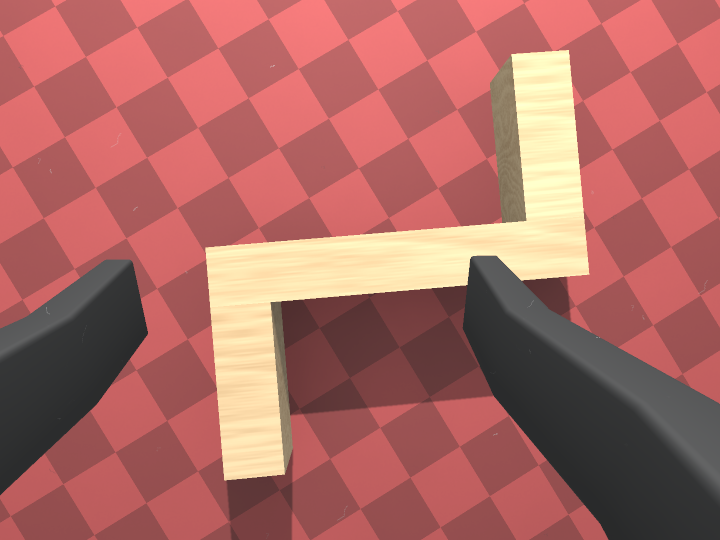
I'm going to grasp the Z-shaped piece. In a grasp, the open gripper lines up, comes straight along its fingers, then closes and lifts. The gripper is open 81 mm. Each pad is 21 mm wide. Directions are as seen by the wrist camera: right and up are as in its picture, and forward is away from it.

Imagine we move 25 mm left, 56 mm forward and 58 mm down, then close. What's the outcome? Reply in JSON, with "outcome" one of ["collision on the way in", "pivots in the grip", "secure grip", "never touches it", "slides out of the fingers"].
{"outcome": "secure grip"}

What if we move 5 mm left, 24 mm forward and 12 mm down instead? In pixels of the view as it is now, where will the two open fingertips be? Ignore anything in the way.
(163, 335) and (433, 330)

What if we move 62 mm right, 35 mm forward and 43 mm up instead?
(384, 159) and (630, 158)
